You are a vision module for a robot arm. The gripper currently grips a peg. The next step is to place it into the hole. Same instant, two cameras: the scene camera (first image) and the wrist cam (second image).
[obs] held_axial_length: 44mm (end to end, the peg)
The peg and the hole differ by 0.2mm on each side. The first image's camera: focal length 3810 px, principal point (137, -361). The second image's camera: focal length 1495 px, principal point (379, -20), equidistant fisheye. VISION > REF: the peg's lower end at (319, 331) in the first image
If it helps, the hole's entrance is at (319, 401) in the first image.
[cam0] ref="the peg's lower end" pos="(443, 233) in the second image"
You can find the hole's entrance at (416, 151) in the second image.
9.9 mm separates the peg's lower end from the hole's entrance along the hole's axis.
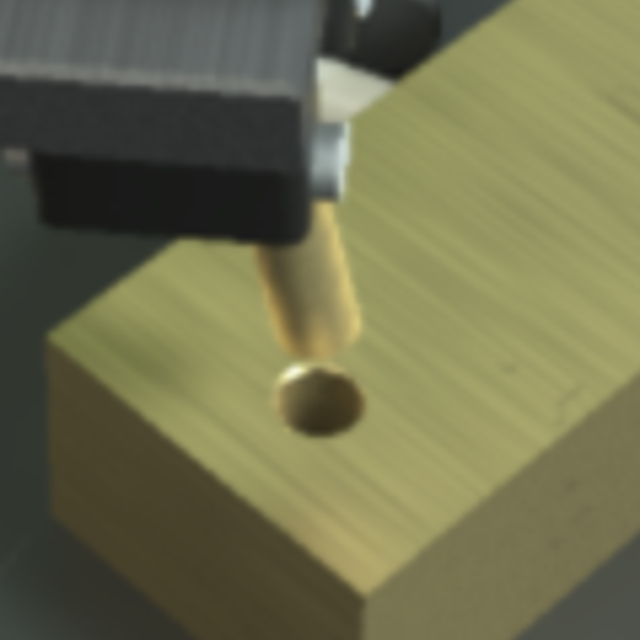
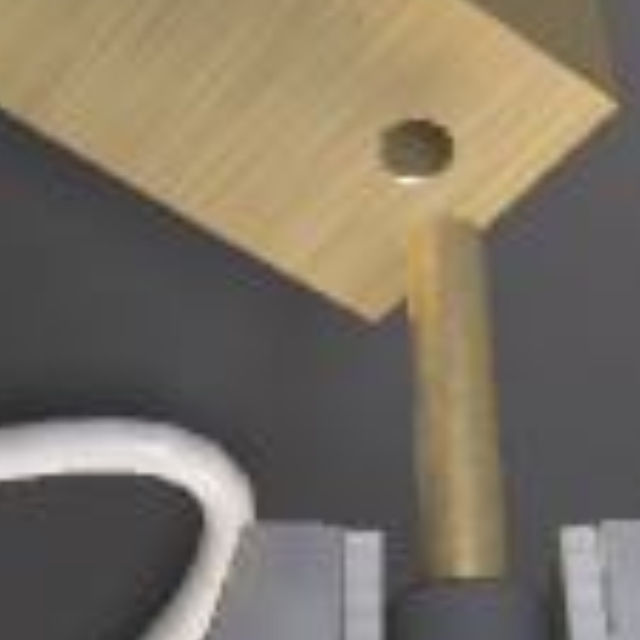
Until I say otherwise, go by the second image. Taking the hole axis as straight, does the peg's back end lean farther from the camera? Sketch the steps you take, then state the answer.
Leading end at (443, 233)
30 mm back along its center line: (465, 595)
If it were straight, that would be at (458, 552)
The difference has a component of 50.6 px farther from the camera
At about 8.4 px/mm, that's 50.6 / 8.4 = 6.0 mm
Its back end leans asin(6.0 / 30) = 12° that way, so its leading end points closer to the camera
=> yes
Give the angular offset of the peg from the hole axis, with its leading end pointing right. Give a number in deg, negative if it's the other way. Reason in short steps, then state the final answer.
Leading end at (443, 233)
30 mm back along its center line: (465, 595)
If it were straight, that would be at (458, 552)
The difference has a component of 6.1 px right
At about 15.3 px/mm, that's 6.1 / 15.3 = 0.4 mm
Its back end leans asin(0.4 / 30) = 1° that way, so its leading end points left
=> -1
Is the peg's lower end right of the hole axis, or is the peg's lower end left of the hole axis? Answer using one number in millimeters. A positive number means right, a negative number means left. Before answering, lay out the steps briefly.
Leading end at (443, 233), hole at (416, 151)
Gap along the axis ≈ 9.9 mm
Pushed straight in, it lands at (439, 152)
Its miss has a component of 23.9 px right
Scale that way ≈ 12.01 px/mm
Offset = 23.9 / 12.01 = 2.0 mm
=> 2.0
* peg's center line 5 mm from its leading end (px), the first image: (306, 284)
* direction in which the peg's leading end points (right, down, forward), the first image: [0.21, 0.77, 0.61]
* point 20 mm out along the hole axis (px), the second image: (421, 327)
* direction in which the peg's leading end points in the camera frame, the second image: [-0.02, -0.71, 0.71]
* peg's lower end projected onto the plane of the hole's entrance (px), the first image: (315, 422)
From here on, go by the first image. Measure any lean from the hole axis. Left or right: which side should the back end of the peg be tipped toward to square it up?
Right
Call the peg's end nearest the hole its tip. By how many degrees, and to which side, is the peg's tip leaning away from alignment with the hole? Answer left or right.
12 degrees, right
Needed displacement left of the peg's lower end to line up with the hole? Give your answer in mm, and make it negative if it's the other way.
-0.2
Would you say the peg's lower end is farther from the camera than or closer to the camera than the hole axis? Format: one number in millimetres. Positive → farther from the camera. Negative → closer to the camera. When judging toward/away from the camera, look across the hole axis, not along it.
-2.0
